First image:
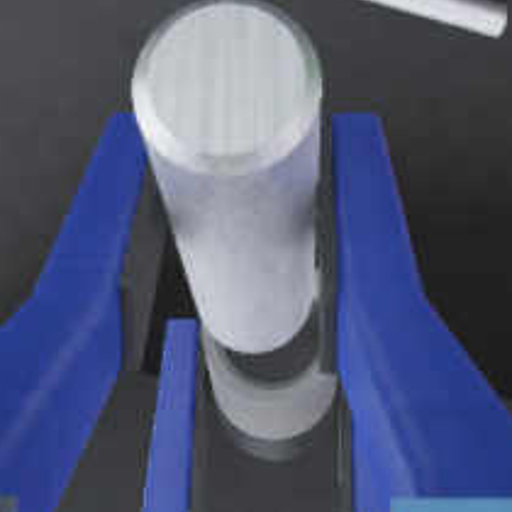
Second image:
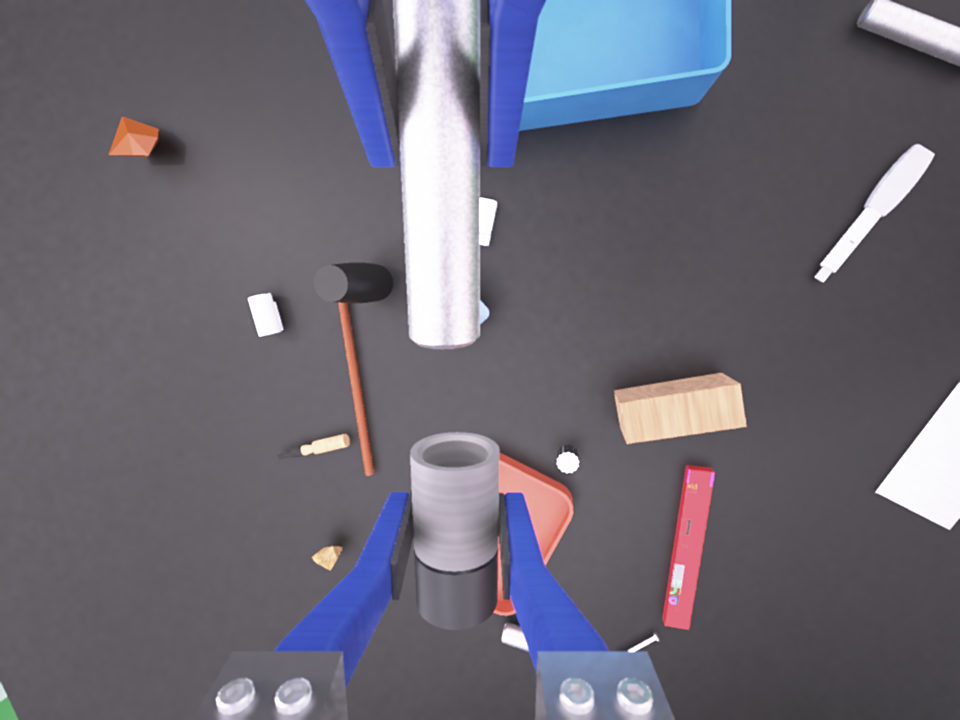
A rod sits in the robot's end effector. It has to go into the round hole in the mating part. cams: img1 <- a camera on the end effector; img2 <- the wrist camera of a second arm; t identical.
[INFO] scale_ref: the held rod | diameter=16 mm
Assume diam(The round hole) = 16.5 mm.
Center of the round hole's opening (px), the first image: (272, 325)
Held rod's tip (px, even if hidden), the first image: (254, 291)
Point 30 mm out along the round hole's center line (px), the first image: (268, 261)
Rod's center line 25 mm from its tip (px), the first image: (248, 241)
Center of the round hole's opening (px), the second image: (455, 449)
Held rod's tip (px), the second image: (445, 340)
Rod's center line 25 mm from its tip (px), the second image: (442, 226)
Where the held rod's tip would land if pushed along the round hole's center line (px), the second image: (447, 456)
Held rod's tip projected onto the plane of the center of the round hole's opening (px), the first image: (260, 349)

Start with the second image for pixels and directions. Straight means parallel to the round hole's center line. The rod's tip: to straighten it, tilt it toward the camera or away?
Toward, by 4.1°.

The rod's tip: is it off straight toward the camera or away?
Away, by 4.1°.

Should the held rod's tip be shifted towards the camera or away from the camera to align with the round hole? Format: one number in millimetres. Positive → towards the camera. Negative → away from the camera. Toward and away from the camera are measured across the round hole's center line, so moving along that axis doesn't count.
-3.5

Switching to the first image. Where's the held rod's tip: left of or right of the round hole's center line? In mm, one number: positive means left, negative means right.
1.8

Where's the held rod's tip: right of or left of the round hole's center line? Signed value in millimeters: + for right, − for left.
-1.8
